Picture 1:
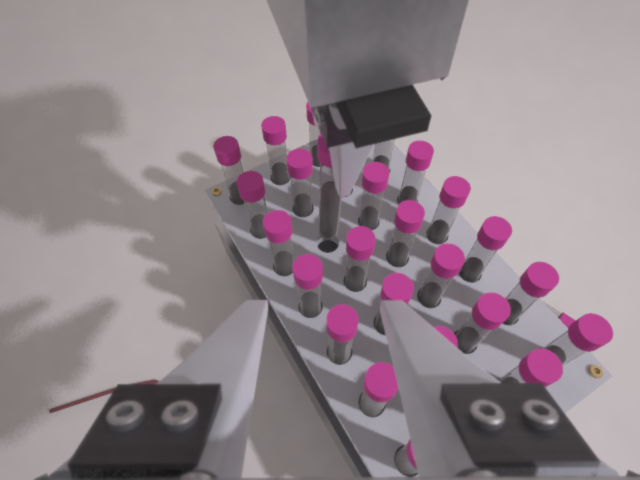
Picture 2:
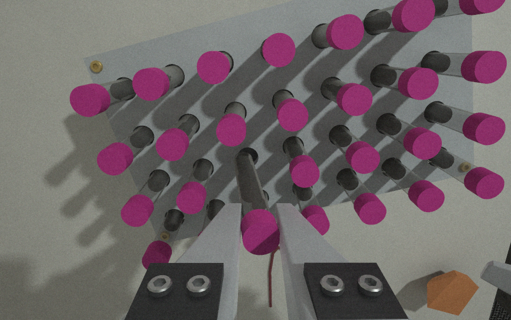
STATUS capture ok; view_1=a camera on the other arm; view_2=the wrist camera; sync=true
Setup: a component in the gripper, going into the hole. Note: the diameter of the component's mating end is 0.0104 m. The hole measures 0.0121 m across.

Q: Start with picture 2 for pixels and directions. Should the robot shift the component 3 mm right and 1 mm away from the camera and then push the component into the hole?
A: No. Swing the component's back end 6° left, pivoting on its tip. Then make that move, and guide it straight in.
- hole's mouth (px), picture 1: x=327, y=243
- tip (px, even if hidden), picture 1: x=328, y=231
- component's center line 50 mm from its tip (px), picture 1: x=331, y=179
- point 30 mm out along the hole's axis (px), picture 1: x=328, y=211
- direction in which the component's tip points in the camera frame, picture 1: [-0.01, 0.43, 0.90]
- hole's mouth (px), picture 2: x=247, y=157
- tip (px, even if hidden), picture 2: x=242, y=160
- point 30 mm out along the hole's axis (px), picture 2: x=247, y=177
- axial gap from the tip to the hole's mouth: 7 mm
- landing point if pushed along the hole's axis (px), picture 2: x=243, y=155
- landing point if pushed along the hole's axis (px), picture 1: x=328, y=238
